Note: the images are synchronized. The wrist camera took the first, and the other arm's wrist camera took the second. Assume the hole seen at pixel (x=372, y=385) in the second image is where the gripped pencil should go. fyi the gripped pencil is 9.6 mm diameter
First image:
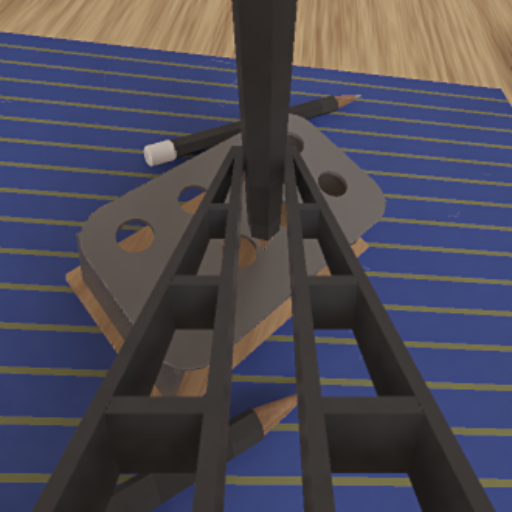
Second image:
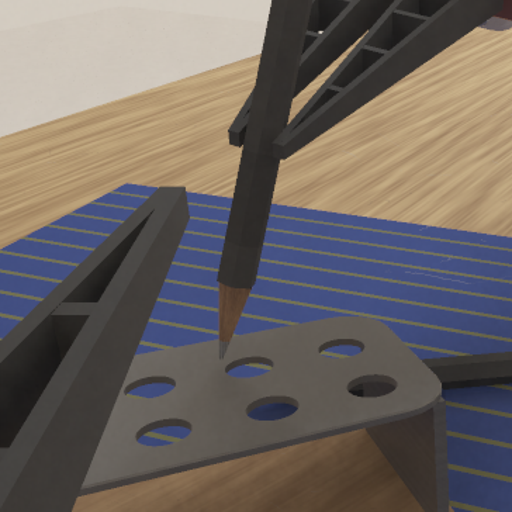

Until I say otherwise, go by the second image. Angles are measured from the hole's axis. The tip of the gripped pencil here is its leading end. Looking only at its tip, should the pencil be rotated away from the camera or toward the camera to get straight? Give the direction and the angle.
Away from the camera, 2°
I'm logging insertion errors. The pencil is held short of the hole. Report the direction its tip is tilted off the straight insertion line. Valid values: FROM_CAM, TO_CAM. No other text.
TO_CAM
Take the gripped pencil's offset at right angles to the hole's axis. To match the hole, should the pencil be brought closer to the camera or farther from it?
Closer
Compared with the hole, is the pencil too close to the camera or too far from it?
Too far
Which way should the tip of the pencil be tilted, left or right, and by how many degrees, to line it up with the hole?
Right, 15 degrees
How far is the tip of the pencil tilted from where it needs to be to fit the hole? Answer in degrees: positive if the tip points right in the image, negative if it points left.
-15°
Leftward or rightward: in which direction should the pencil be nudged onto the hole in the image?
Rightward
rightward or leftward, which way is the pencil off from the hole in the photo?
leftward
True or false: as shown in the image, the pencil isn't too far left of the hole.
False
